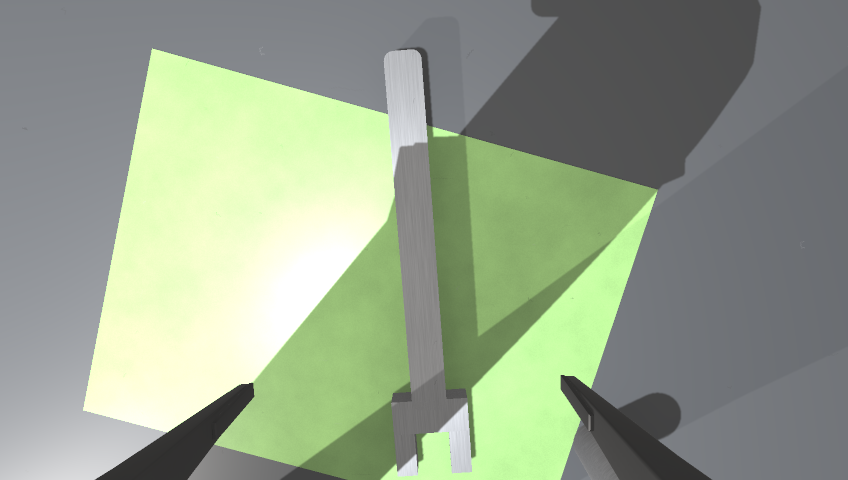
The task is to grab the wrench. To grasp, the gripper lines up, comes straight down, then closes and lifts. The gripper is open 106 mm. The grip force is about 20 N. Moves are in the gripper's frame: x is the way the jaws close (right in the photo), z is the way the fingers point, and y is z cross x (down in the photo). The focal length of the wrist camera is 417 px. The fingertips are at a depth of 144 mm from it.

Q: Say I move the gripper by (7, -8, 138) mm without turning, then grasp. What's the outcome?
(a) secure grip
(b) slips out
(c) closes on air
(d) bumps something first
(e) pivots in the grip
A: a

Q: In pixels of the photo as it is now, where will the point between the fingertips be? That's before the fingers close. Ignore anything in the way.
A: (427, 279)

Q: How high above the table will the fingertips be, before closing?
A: 7 mm
